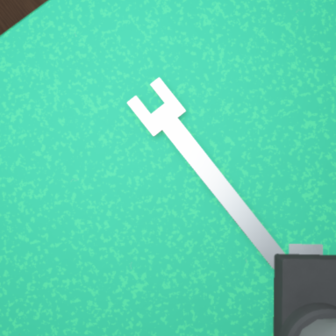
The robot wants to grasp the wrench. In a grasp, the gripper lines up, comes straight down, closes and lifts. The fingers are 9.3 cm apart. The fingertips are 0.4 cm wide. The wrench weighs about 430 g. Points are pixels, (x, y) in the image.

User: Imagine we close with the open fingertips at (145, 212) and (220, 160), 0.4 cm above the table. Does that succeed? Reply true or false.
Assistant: true
